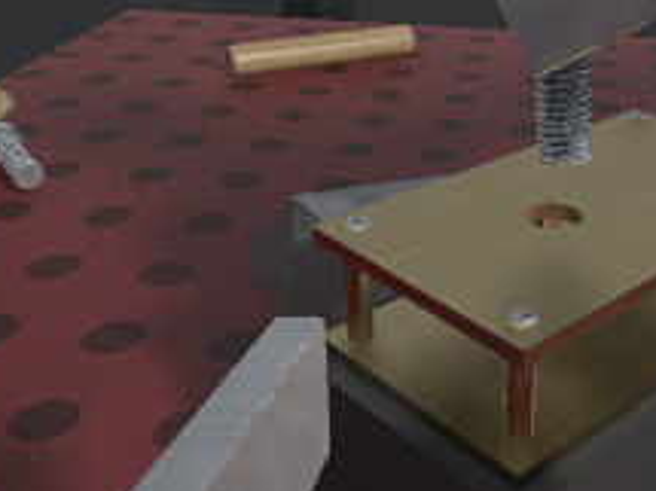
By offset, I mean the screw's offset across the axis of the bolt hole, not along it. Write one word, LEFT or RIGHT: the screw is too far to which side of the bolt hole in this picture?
RIGHT
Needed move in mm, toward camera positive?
-3 mm
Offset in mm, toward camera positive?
3 mm
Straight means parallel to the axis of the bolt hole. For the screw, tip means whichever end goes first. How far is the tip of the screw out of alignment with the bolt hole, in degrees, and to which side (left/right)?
4 degrees, right
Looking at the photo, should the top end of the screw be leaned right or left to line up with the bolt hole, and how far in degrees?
Right, 4°
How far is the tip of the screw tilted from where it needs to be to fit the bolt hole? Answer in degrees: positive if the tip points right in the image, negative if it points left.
+4°
